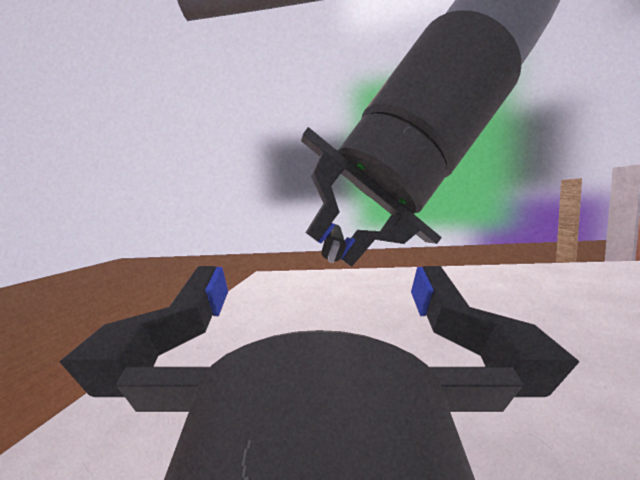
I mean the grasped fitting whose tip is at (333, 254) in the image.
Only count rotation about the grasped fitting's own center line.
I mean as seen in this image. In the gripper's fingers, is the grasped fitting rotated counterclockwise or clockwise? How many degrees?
20° counterclockwise
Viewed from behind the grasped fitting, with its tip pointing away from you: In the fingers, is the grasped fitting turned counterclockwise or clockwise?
Clockwise
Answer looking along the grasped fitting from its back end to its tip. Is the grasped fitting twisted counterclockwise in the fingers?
No
